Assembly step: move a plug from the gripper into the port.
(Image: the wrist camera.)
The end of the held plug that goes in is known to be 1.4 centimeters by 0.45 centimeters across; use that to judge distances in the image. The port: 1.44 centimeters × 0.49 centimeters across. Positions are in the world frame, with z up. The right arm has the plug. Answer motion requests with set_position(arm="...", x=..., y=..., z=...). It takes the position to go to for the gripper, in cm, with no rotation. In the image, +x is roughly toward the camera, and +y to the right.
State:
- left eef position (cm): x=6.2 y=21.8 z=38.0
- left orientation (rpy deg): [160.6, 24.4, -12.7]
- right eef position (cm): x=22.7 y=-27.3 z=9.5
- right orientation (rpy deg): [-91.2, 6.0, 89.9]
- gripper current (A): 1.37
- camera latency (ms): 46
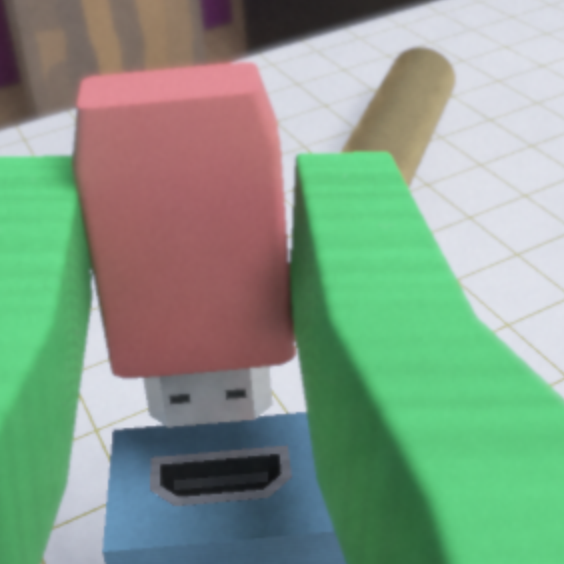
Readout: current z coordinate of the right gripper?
9.5 cm
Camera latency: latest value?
46 ms
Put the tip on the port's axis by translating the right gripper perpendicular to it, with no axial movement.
set_position(arm="right", x=22.7, y=-27.3, z=9.5)
